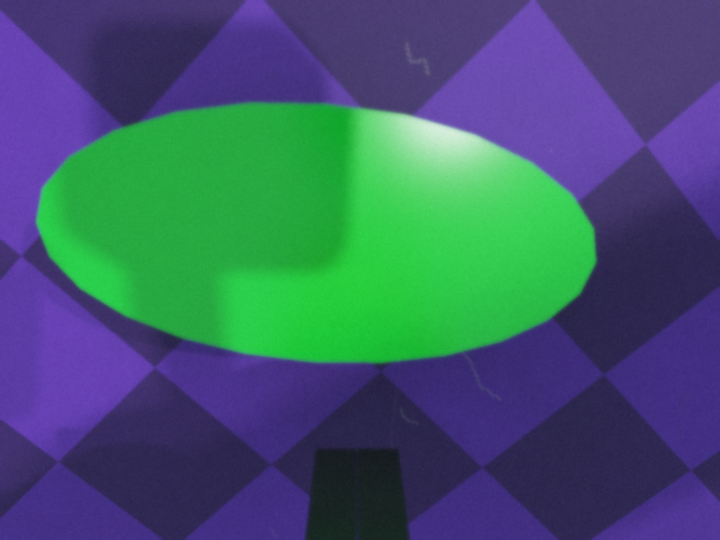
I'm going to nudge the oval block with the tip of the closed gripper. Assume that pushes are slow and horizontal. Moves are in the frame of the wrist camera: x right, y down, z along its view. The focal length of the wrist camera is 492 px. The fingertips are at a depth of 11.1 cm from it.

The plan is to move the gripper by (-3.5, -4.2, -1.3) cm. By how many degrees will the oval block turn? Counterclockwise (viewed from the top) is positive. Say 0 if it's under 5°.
-21
